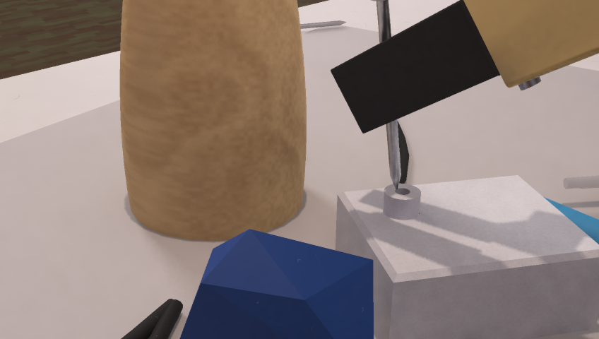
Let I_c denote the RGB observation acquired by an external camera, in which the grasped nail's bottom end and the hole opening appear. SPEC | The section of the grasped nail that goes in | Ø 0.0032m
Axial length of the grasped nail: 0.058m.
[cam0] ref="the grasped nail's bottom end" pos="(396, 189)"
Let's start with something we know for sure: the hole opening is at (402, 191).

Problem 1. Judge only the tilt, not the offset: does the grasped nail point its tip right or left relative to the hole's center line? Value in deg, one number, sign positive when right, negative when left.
7

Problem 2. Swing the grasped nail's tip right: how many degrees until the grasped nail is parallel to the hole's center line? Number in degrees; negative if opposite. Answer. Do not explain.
-7

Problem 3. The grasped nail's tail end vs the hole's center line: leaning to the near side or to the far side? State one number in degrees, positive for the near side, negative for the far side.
5

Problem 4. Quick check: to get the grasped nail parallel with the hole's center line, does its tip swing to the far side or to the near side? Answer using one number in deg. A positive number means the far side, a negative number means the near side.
-5

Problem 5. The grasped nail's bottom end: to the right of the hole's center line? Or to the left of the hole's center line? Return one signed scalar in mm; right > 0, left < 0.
-1.8

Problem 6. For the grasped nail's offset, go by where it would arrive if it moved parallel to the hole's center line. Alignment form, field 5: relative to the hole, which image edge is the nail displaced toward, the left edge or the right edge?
Left edge

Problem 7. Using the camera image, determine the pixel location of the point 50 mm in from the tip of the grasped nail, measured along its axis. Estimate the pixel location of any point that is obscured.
(384, 23)

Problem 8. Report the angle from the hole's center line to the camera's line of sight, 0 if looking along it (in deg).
64°

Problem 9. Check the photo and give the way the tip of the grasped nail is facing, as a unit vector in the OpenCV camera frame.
[0.12, 0.87, 0.47]

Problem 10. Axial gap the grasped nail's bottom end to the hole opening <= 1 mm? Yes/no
yes

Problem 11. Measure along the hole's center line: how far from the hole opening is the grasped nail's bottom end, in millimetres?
0.2 mm

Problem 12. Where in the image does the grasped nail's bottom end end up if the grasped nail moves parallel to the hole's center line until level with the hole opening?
(396, 189)

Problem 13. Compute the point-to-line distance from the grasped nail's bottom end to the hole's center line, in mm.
1.9 mm
